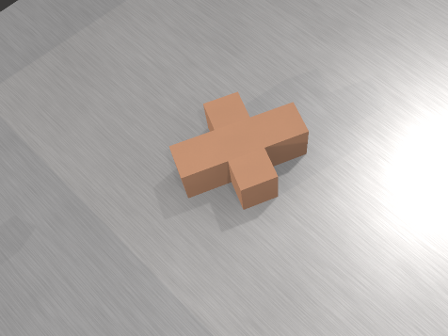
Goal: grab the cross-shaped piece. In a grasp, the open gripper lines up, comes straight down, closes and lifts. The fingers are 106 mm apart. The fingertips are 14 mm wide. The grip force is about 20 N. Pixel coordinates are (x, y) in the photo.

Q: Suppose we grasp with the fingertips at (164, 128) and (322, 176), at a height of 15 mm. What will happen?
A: It's held firmly, and lifts cleanly.
